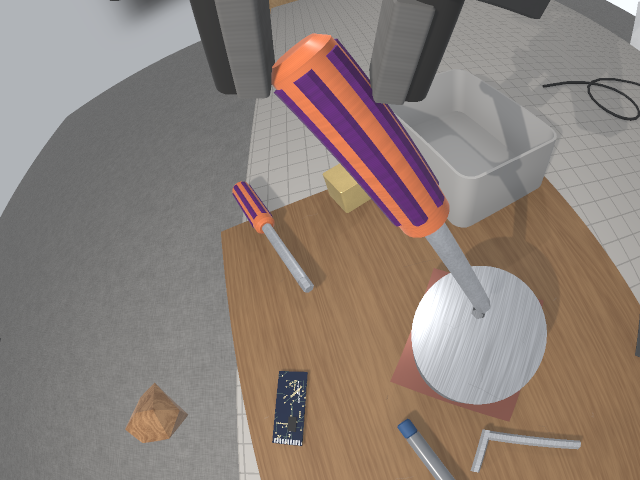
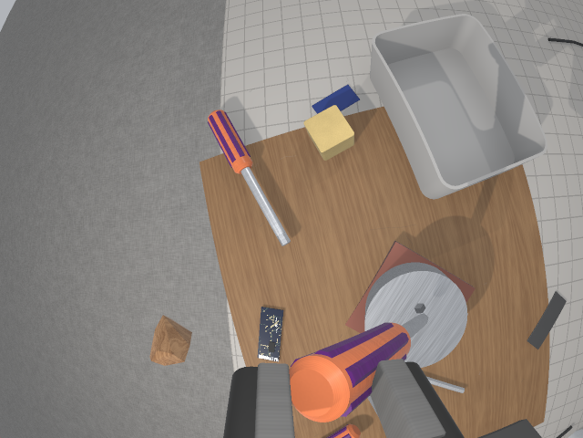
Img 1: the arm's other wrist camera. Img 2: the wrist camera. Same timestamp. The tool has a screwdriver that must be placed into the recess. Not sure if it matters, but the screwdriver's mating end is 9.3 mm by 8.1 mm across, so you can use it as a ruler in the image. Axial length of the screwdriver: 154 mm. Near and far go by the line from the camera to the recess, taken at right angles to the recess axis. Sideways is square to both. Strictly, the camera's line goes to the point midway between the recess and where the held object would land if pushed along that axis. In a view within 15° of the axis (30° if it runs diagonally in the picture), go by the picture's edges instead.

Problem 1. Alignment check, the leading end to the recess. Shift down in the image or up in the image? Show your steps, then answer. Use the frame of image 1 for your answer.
Leading end at [483, 306], recess at [478, 311]
Gap along the axis ≈ 18.8 mm
Pushed straight in, it lands at [478, 315]
Its miss has a component of 3.0 px down in the image
Scale that way ≈ 1.59 px/mm
Offset = 3.0 / 1.59 = 1.9 mm
Final answer: up

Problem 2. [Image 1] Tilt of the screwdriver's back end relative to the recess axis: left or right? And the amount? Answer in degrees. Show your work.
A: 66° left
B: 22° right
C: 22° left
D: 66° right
Leading end at [483, 306]
50 mm back along its center line: [455, 261]
If it were straight, that would be at [503, 272]
The difference has a component of 42.1 px left
At about 2.25 px/mm, that's 42.1 / 2.25 = 18.7 mm
Its back end leans asin(18.7 / 50) = 22° that way, so its leading end points right
Final answer: C

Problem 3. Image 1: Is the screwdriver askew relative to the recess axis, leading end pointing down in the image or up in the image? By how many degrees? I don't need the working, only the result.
11° down

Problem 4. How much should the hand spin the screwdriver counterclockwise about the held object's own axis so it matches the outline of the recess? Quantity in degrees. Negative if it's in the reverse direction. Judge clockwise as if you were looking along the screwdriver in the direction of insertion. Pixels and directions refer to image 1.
-23
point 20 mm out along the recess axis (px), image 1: [484, 302]
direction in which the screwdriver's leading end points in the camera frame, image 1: [0.62, 0.54, 0.56]
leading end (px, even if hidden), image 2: [422, 319]
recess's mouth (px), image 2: [420, 308]
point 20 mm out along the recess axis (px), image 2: [424, 317]
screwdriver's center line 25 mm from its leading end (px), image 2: [416, 324]
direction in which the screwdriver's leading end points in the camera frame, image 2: [0.58, 0.18, 0.79]
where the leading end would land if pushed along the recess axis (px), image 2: [418, 310]
